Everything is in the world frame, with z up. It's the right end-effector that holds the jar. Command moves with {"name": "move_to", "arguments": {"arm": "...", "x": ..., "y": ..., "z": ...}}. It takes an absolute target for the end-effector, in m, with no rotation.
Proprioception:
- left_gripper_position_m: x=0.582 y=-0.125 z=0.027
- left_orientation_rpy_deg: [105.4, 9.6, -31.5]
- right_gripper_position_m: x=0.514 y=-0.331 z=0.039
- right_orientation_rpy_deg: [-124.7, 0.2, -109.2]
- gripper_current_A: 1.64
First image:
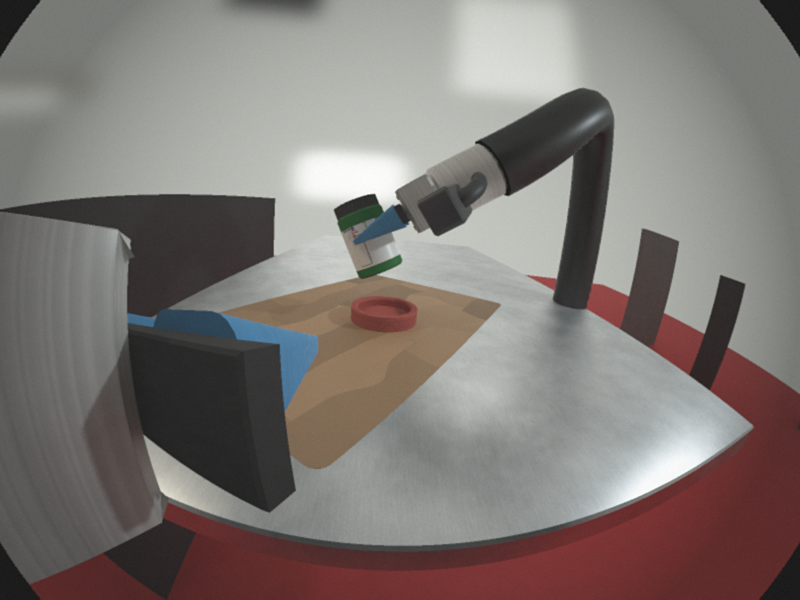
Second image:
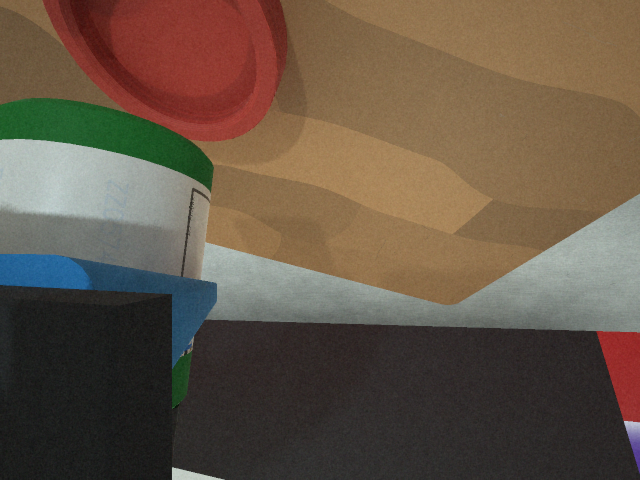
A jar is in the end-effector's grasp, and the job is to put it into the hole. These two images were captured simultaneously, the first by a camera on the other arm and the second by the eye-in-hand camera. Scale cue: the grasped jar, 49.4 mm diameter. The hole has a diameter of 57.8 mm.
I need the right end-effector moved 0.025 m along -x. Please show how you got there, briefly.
Now at x=0.514 y=-0.331 z=0.039
Move by x=-0.025 y=0.000 z=0.000
x: 0.514 - 0.025 = 0.489
y: -0.331 + 0.000 = -0.331
z: 0.039 + 0.000 = 0.039
=> {"name": "move_to", "arguments": {"arm": "right", "x": 0.489, "y": -0.331, "z": 0.039}}
